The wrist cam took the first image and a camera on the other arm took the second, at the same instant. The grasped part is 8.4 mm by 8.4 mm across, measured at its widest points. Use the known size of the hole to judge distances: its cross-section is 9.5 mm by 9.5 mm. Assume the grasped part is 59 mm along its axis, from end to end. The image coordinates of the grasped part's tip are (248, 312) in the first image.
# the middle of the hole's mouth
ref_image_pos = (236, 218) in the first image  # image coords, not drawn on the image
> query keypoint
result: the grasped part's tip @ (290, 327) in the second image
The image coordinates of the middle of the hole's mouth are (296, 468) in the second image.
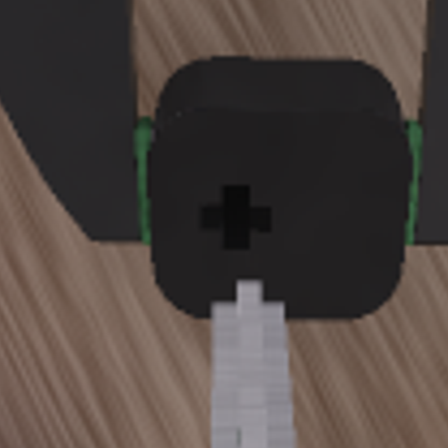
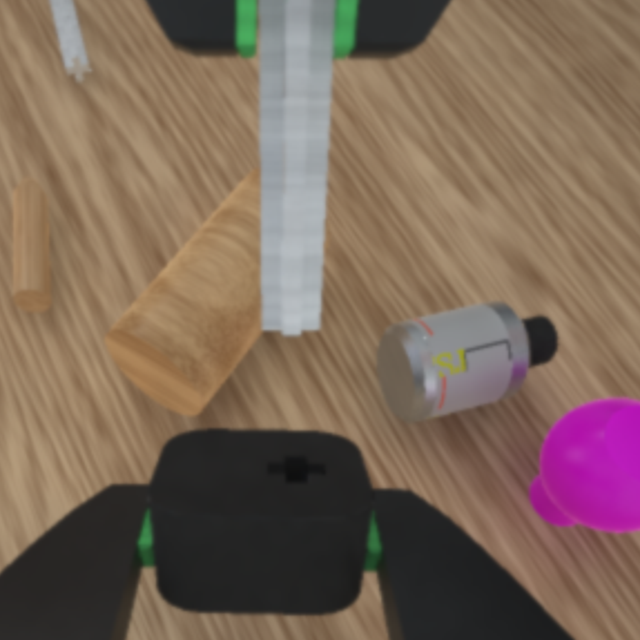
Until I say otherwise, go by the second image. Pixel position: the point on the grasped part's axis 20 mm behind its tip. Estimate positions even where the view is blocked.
(293, 167)
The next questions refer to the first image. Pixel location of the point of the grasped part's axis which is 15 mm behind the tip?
(250, 382)
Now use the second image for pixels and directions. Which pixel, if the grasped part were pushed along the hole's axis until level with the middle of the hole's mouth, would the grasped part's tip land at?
(284, 465)
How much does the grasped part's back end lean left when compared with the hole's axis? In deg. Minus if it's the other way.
+1
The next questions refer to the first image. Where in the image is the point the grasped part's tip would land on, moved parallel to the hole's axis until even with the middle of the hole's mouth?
(250, 225)
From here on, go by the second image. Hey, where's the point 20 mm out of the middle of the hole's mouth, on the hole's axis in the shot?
(302, 347)
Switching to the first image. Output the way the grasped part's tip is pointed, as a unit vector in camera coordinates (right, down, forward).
[-0.02, -0.64, 0.77]
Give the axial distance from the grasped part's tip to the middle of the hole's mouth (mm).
22.6
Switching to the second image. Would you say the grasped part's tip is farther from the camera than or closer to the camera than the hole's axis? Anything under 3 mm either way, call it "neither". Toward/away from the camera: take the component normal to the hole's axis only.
neither
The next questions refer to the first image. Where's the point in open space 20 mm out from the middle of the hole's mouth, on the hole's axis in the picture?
(232, 294)
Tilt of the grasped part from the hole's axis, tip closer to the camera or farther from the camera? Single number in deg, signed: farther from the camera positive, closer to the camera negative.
+1
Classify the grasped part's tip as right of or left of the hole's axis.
right
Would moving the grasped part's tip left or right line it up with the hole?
left
